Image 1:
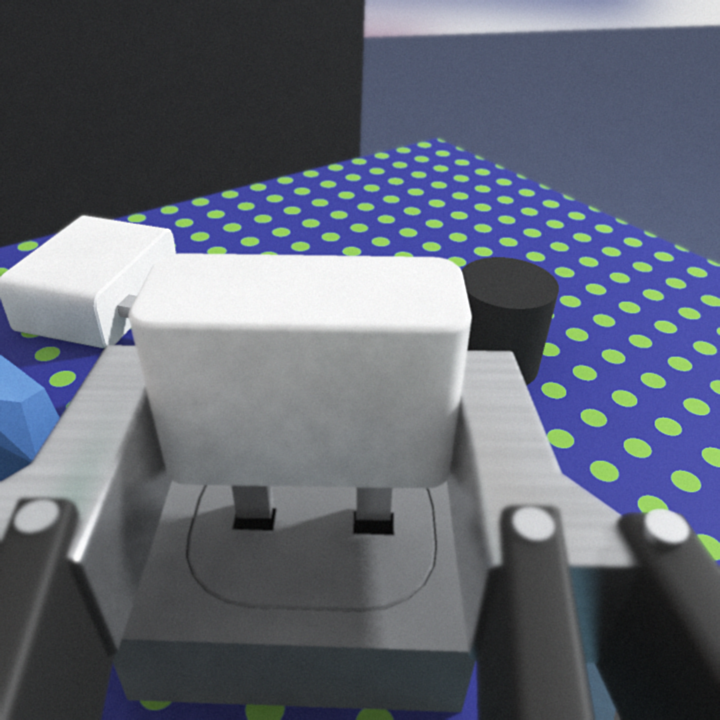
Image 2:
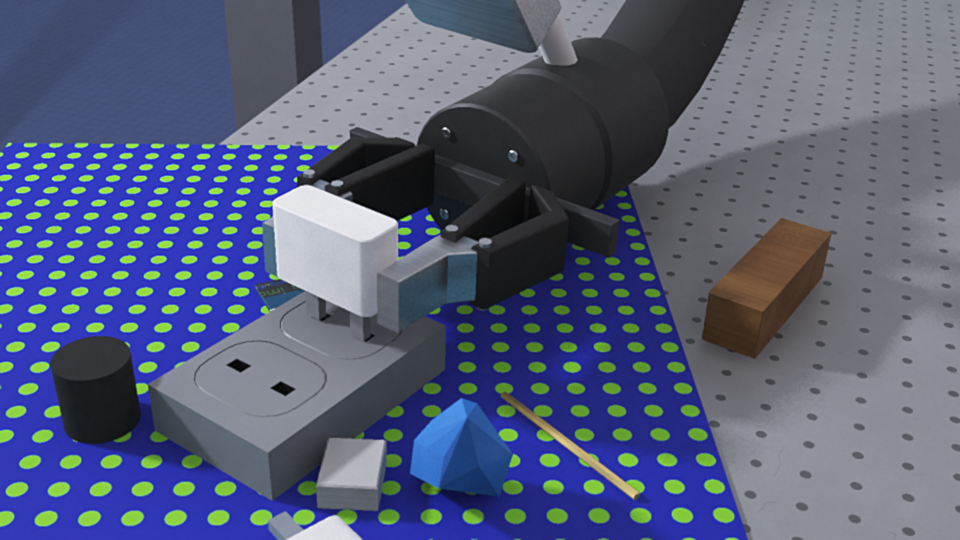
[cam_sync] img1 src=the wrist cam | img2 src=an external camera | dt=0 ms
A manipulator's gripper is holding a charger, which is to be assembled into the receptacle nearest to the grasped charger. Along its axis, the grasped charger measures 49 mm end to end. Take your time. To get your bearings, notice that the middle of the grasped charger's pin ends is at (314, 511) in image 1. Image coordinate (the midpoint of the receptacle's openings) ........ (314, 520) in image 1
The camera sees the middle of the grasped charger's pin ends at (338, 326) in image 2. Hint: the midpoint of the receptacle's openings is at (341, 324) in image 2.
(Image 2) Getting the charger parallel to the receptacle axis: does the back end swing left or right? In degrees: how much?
left, 1°

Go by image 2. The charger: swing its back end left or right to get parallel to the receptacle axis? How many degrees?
left, 1°

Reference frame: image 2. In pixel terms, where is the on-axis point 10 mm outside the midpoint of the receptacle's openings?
(340, 302)

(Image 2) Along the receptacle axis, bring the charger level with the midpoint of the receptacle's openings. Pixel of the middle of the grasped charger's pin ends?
(338, 327)

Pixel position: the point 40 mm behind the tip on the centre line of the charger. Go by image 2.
(335, 233)

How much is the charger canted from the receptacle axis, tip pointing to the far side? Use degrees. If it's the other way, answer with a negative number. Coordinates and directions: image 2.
1

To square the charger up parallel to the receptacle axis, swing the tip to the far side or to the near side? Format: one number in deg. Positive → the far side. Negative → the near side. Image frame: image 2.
-1

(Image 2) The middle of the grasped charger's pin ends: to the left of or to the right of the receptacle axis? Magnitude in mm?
left, 1.1 mm

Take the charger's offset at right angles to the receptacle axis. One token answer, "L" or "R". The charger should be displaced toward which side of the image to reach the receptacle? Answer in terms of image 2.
R

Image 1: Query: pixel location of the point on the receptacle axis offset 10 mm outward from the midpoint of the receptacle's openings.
(313, 484)

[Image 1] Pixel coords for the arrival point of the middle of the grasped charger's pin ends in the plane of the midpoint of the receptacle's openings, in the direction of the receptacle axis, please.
(314, 513)

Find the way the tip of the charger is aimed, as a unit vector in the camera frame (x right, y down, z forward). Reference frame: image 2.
[-0.04, 0.85, 0.52]

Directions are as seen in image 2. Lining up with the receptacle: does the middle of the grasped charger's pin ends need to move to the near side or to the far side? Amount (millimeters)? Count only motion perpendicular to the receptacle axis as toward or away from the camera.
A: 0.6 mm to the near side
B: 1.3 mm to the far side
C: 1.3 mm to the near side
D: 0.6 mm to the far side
B

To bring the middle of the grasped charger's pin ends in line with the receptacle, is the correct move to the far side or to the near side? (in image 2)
far side

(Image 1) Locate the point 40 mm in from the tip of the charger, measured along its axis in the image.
(305, 338)

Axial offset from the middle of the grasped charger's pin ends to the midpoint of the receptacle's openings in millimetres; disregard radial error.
0.4 mm
